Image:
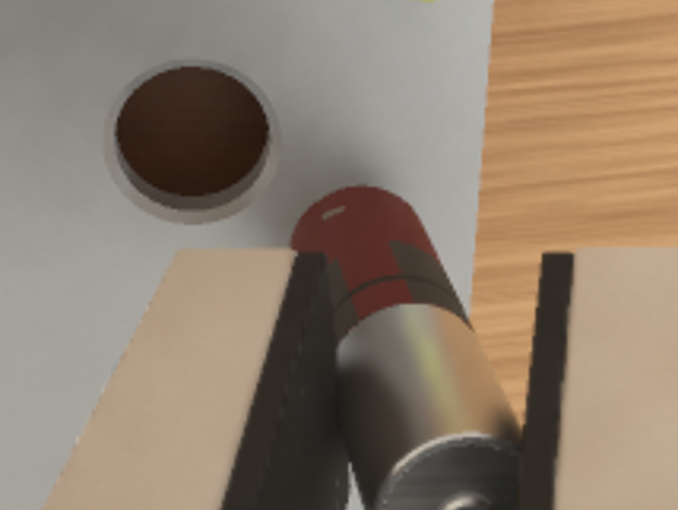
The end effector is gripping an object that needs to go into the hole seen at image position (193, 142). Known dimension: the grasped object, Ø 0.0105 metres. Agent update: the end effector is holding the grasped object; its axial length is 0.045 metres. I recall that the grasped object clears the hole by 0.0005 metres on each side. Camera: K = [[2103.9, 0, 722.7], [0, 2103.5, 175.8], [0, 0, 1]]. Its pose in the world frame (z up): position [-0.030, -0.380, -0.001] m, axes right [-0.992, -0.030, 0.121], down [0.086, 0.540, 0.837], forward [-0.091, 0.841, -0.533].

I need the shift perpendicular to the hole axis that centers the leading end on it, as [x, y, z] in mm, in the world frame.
[11.0, -7.9, -4.4]
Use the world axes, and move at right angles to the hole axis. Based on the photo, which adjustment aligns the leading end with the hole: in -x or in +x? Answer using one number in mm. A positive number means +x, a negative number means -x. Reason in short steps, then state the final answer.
Move right ≈ -11.0 mm, along [-0.99, 0.07, -0.11]
Move away from the camera ≈ -9.0 mm, along [-0.01, 0.79, 0.62]
x: -11.0 × -0.99 + -9.0 × -0.01 = 11.0 mm
Answer: +11.0
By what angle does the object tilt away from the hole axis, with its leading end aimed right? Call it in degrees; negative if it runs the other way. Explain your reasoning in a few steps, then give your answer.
Leading end at (357, 248)
30 mm back along its center line: (423, 415)
If it were straight, that would be at (395, 411)
The difference has a component of 26.6 px right
At about 15.91 px/mm, that's 26.6 / 15.91 = 1.7 mm
Its back end leans asin(1.7 / 30) = 3° that way, so its leading end points left
Answer: -3
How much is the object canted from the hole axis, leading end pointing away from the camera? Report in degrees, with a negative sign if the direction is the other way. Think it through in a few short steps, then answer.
If it were straight, the object would be seen about 21° from end-on
It's seen about 22° from end-on
Its back end leans 22 - 21 = 1° away from the camera, so its leading end points towards the camera
Answer: -1
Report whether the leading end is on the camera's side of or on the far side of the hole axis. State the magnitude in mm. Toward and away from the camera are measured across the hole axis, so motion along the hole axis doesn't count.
far side, 9.0 mm
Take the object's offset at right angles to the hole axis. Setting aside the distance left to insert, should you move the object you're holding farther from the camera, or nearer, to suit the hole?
Nearer
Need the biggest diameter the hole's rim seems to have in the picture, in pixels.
156 px
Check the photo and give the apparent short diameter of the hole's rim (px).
144 px
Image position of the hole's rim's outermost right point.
(270, 132)
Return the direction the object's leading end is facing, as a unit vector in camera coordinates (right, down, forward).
[-0.29, -0.32, 0.90]
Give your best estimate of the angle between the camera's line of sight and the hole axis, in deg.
17 deg
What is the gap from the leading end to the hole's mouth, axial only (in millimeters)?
3.5 mm
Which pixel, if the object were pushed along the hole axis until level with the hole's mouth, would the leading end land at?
(354, 233)
